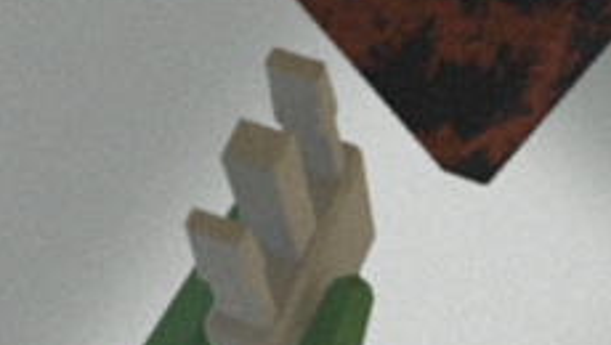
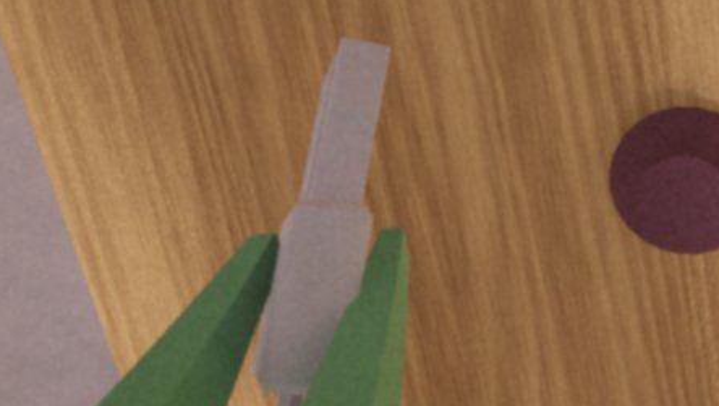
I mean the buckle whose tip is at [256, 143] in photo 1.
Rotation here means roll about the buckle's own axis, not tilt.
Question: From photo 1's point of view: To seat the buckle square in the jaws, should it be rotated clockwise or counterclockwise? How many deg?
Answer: 24.8° clockwise
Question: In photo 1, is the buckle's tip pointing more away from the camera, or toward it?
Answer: toward
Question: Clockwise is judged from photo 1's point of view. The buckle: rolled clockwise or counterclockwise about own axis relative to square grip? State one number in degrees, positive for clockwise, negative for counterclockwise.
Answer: -24.8
